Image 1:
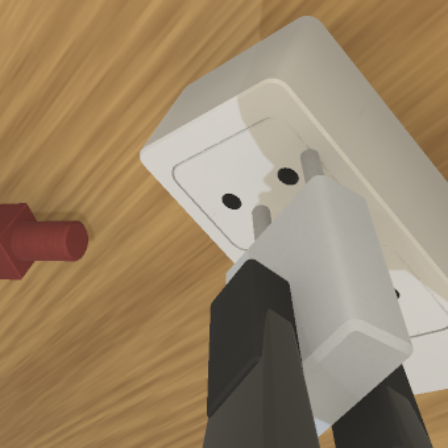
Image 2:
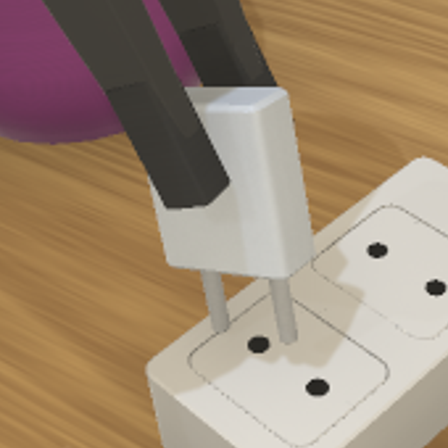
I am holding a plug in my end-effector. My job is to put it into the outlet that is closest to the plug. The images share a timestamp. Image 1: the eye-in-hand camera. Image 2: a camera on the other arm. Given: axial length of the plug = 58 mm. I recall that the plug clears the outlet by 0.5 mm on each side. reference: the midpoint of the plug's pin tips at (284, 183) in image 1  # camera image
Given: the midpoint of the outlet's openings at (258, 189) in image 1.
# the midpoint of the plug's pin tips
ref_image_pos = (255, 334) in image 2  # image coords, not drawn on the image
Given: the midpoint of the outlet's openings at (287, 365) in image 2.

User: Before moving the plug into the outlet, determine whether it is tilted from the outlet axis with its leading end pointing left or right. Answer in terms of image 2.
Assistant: Right

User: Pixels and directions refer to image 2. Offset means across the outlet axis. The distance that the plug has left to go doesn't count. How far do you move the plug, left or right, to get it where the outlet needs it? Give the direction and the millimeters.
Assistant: 7 mm right

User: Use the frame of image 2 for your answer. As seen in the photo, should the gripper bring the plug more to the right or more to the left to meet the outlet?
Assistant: It should bring it more to the right.

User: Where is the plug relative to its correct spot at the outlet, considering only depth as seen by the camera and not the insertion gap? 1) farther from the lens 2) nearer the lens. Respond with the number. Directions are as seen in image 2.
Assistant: 1

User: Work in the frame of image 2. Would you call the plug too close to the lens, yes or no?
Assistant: No

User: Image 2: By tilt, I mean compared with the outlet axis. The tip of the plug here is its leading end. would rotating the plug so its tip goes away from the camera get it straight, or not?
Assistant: yes

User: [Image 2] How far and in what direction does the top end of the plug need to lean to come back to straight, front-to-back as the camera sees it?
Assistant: 22° toward the camera

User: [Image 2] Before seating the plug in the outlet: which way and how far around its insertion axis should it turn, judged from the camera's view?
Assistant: clockwise 14°

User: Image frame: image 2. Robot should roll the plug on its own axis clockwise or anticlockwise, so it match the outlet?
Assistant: clockwise
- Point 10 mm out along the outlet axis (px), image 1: (245, 217)
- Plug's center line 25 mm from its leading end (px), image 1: (297, 258)
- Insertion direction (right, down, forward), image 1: [0.34, -0.55, 0.77]
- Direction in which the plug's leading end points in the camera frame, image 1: [-0.03, -0.50, 0.86]
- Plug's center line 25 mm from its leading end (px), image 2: (235, 236)
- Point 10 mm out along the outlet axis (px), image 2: (285, 337)
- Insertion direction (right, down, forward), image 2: [0.10, 0.66, 0.74]
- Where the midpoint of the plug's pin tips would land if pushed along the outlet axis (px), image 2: (256, 344)
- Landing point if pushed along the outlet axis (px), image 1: (288, 174)
